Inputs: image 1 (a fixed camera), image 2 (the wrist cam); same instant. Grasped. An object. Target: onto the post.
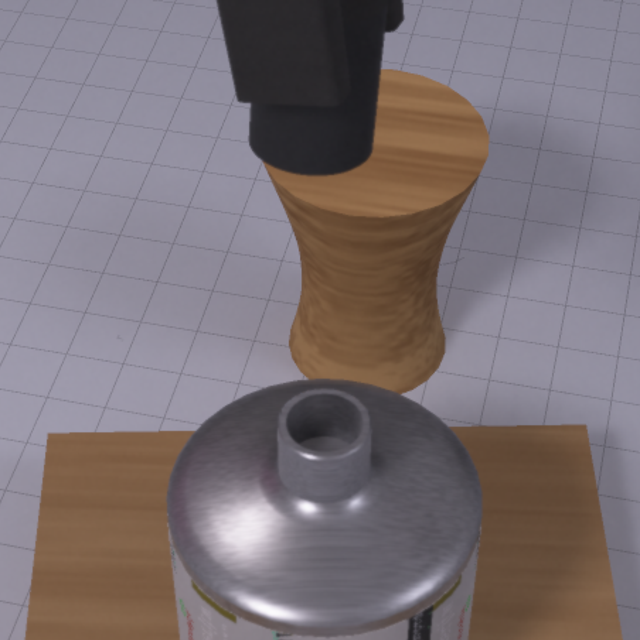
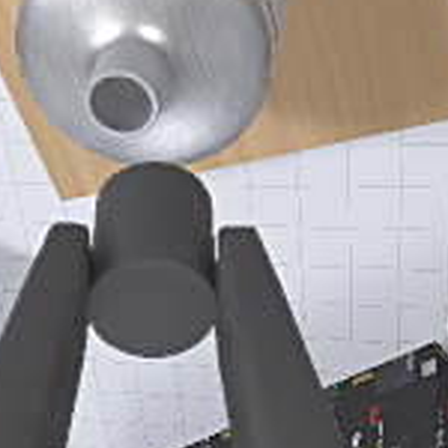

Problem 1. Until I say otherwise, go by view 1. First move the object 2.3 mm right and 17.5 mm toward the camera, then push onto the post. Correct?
No. Swing the object's rear end 4° left and 10° toward the camera, pivoting on its leading end. Then make that move, and guide it straight on.
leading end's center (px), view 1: (310, 144)
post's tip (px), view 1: (324, 422)
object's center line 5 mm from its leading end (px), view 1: (312, 116)
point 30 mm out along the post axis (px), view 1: (325, 297)
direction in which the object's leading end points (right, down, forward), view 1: [-0.05, 0.78, 0.62]
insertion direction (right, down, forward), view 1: [0.02, 0.67, 0.74]
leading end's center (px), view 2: (153, 209)
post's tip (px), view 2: (120, 104)
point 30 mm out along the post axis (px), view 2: (85, 186)
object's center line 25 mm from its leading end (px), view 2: (152, 308)
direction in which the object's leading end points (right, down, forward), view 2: [0.03, -0.62, 0.78]
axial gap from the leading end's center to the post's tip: 46.0 mm
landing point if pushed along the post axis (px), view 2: (199, 76)
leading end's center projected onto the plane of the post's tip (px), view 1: (311, 346)
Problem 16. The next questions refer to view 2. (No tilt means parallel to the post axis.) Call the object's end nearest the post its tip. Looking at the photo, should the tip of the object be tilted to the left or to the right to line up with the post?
To the right.
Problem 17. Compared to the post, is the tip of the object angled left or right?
Left.
